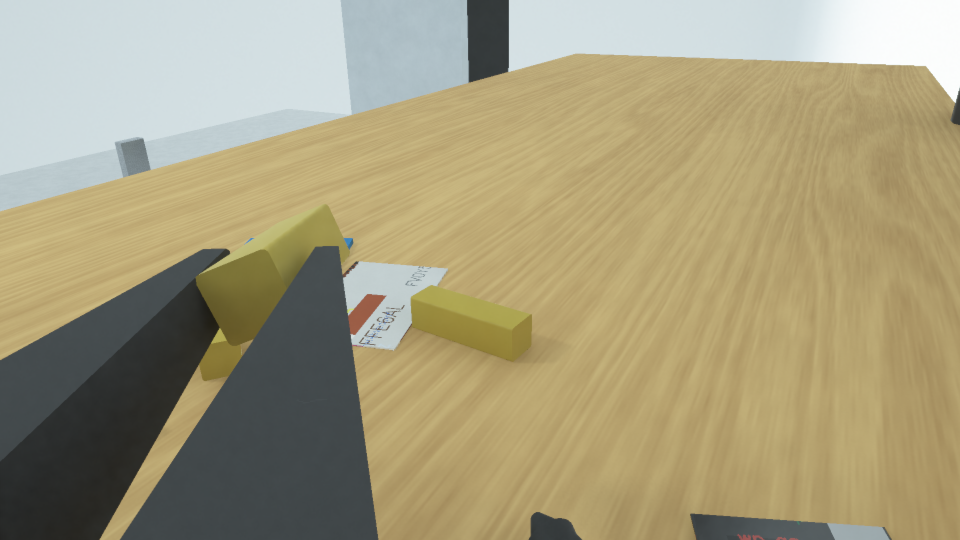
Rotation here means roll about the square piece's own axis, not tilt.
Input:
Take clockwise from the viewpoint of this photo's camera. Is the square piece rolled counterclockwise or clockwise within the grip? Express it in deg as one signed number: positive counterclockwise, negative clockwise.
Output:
21
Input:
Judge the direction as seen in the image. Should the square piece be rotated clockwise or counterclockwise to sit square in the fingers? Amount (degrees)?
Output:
clockwise, 21°
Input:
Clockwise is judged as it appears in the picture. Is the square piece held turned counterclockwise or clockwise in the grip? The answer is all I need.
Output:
counterclockwise
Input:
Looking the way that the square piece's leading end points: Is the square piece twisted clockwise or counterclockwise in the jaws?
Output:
counterclockwise
